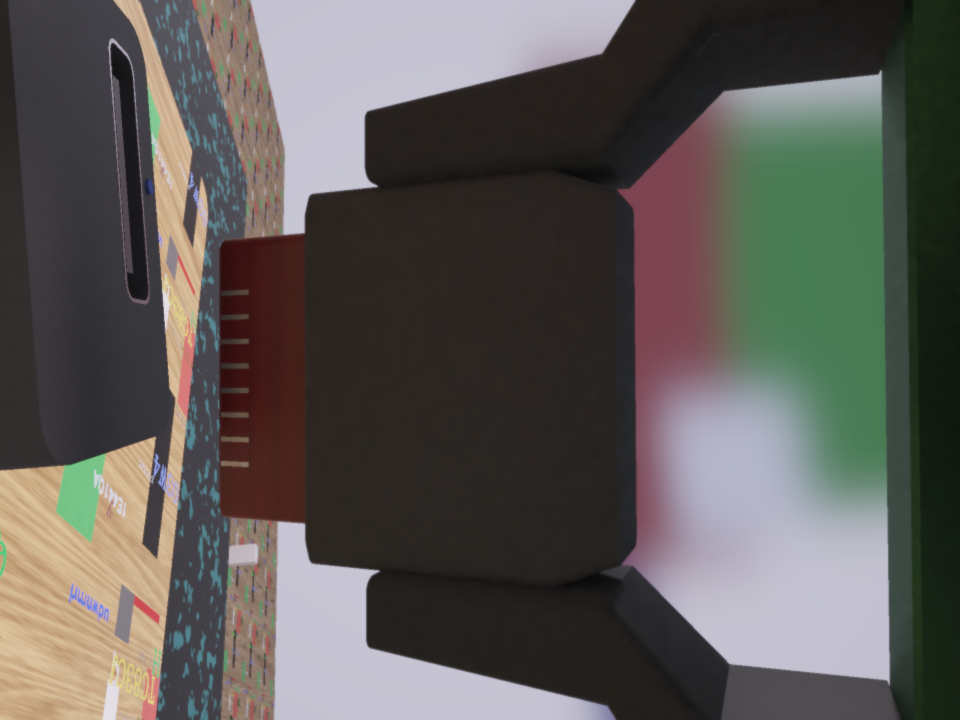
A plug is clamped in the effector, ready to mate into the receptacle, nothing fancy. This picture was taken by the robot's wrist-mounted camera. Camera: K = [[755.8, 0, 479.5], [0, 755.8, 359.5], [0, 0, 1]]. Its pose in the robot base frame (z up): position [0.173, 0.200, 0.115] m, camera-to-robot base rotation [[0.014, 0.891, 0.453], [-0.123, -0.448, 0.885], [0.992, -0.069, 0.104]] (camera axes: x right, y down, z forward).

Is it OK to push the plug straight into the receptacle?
No. Tilt the plug's back end 28 deg away from the camera, pivoting on its leading end. Twist it 2 deg counterclockwise, as seen from its back end. Shift the plug 2.4 cm up in the image and 1.5 cm away from the camera. Then push it straight in.
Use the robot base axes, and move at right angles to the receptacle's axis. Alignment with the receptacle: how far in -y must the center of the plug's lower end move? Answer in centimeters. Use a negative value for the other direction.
-2.2
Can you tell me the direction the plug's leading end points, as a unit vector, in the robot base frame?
[0.16, 0.43, -0.89]
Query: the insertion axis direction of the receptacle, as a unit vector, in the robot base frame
[0.00, 0.00, -1.00]
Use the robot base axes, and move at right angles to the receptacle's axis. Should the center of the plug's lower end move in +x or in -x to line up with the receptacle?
-x
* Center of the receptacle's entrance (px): (129, 175)
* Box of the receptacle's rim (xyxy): [110, 44, 147, 299]
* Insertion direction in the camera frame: [-0.99, 0.07, -0.10]
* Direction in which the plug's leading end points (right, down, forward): [-0.93, 0.01, 0.36]
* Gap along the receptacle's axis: 1.4 cm
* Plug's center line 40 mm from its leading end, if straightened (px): (595, 353)
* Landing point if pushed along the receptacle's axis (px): (108, 386)
